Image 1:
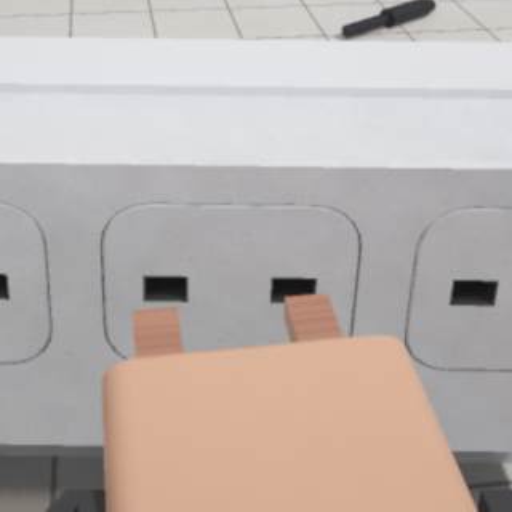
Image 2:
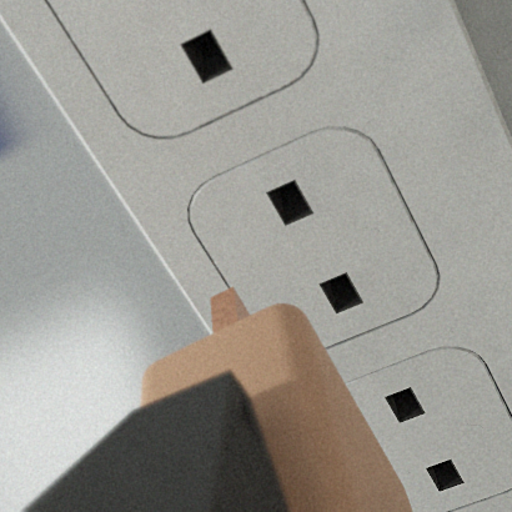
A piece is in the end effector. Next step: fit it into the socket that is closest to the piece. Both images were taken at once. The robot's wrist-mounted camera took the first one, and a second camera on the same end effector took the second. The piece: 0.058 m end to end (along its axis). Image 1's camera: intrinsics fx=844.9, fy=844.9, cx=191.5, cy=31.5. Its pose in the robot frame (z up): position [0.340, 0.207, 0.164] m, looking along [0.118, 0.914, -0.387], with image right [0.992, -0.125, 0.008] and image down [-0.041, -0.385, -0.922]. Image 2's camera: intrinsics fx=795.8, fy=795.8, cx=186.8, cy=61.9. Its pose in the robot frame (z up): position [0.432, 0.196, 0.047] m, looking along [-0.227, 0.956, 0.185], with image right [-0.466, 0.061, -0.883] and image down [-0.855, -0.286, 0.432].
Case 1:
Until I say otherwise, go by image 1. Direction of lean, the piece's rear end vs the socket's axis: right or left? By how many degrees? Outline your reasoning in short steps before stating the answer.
Tip at (230, 309)
20 mm back along its center line: (257, 430)
If it were straight, that would be at (235, 421)
The difference has a component of 21.4 px right
At about 8.1 px/mm, that's 21.4 / 8.1 = 2.6 mm
Its rear end leans asin(2.6 / 20) = 7° that way, so its tip points left
Answer: Right, 7 deg

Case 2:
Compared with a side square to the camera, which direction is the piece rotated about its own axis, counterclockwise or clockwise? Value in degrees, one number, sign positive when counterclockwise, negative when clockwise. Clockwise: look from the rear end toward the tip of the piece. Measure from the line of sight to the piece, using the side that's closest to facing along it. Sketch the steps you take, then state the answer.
Across its tip, its midline runs from (132, 318) to (325, 300)
Square to the camera, that would run from (134, 331) to (325, 287)
So it's rolled about 11° clockwise
Answer: -11

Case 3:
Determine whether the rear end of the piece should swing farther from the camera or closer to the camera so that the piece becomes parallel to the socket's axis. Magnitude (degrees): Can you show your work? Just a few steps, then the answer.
Tip at (230, 309)
20 mm back along its center line: (257, 430)
If it were straight, that would be at (235, 421)
The difference has a component of 10.8 px farther from the camera
At about 6.0 px/mm, that's 10.8 / 6.0 = 1.8 mm
Its rear end leans asin(1.8 / 20) = 5° that way, so its tip points closer to the camera
Answer: Closer, 5 deg

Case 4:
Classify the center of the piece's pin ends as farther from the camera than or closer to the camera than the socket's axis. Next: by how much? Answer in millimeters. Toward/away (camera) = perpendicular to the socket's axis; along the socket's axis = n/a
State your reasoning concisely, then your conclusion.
Image 1: tip at (230, 309), socket at (229, 289)
Image 2: tip at (263, 360), socket at (316, 249)
Let g be the gap along the axis, d the offset away from image 1's camera, and s the offset to the right in image 1
s ≈ 0.0 mm
In image 1 it looks 2.7 mm out along the axis: 0.64 g + 0.77 d = 2.7
In image 2 it looks 14.9 mm out along the axis: 0.61 g - 0.22 d - 0.76 s = 14.9
Solving: g = 19.8 mm, d = -12.9 mm
Answer: Closer, 12.9 mm

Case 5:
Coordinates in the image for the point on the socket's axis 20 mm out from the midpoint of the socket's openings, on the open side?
(233, 378)

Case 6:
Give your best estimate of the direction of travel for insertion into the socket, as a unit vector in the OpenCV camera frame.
[0.01, -0.39, 0.92]

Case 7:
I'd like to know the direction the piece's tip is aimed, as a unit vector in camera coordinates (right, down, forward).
[-0.13, -0.46, 0.88]

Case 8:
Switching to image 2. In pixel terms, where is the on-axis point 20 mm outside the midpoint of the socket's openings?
(336, 329)

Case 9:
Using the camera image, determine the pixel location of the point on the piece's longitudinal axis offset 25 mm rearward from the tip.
(283, 481)

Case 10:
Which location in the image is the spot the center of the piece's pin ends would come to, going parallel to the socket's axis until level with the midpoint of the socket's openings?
(253, 279)

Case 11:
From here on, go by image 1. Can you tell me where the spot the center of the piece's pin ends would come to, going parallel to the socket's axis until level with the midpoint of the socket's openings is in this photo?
(226, 228)

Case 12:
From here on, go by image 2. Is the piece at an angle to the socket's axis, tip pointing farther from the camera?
Yes
